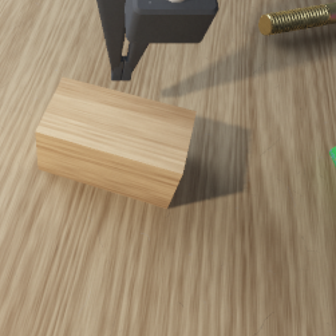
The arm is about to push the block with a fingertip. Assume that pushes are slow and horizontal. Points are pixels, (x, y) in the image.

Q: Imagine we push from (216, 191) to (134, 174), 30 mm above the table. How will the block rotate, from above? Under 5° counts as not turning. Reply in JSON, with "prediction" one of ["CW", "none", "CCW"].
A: {"prediction": "CW"}
